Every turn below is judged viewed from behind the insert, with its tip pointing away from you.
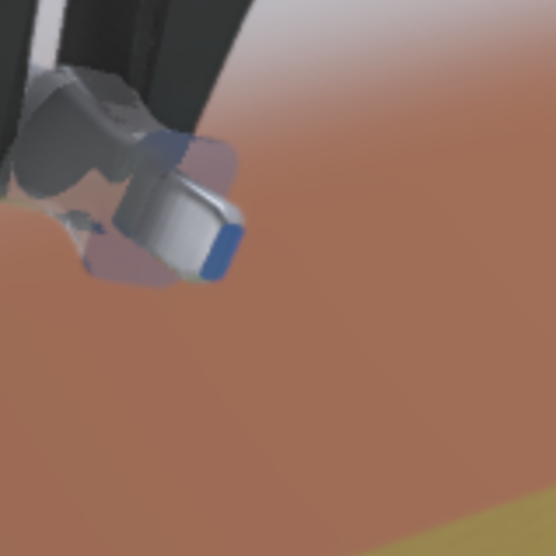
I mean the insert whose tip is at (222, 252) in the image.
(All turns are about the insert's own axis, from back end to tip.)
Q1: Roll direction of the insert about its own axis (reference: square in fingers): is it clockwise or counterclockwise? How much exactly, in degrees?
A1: Counterclockwise, 18 degrees
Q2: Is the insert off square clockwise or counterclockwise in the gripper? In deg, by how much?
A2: Counterclockwise, 18 degrees
